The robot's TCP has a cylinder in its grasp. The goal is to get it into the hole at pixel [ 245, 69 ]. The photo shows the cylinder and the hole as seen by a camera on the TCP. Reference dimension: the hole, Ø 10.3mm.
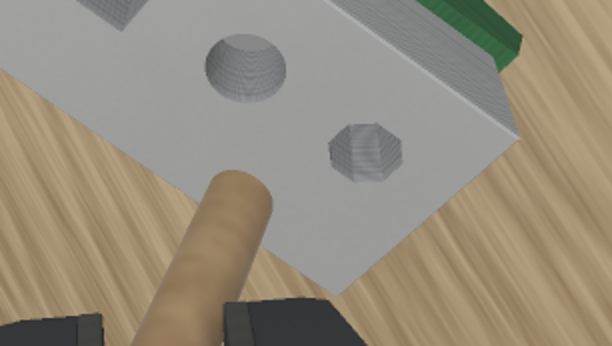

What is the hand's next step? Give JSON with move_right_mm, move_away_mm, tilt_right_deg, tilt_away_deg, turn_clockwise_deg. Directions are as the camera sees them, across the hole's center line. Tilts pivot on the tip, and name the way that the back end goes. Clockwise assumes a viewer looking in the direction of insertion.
{"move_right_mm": -0.8, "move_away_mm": -8.4, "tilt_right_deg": 13, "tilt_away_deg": -1, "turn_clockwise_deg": 0}
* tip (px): (240, 198)
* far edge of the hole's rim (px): (242, 102)
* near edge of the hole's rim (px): (248, 34)
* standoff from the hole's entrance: 13.8 mm
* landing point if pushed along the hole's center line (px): (246, 124)
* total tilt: 13°
